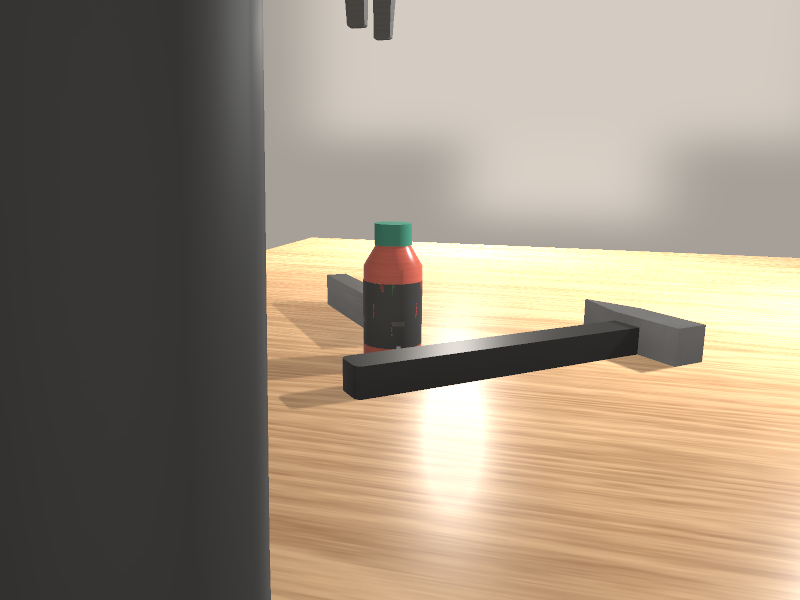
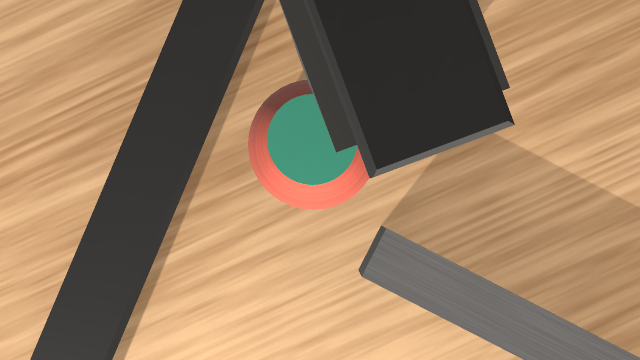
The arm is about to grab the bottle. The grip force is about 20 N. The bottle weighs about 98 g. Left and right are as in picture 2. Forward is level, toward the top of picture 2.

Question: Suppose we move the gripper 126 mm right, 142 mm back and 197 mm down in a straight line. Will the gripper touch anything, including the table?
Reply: No.
